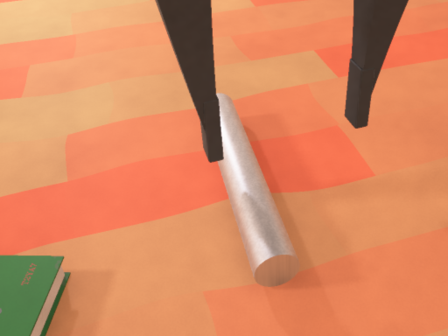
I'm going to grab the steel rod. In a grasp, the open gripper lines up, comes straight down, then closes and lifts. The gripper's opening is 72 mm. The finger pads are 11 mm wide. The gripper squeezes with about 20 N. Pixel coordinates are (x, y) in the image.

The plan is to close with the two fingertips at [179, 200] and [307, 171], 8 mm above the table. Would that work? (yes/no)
yes
